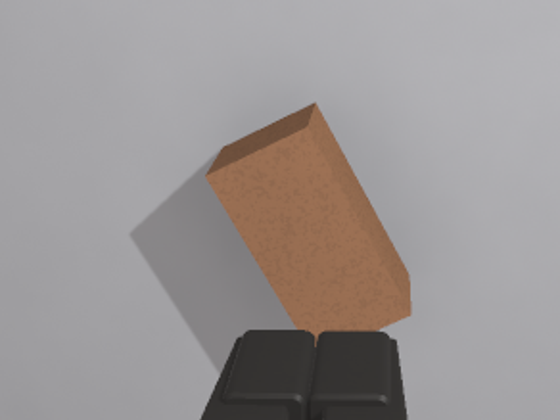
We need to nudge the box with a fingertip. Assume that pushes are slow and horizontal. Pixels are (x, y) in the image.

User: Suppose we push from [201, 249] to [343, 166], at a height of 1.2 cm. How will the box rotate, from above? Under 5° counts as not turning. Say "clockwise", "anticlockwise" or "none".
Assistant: clockwise
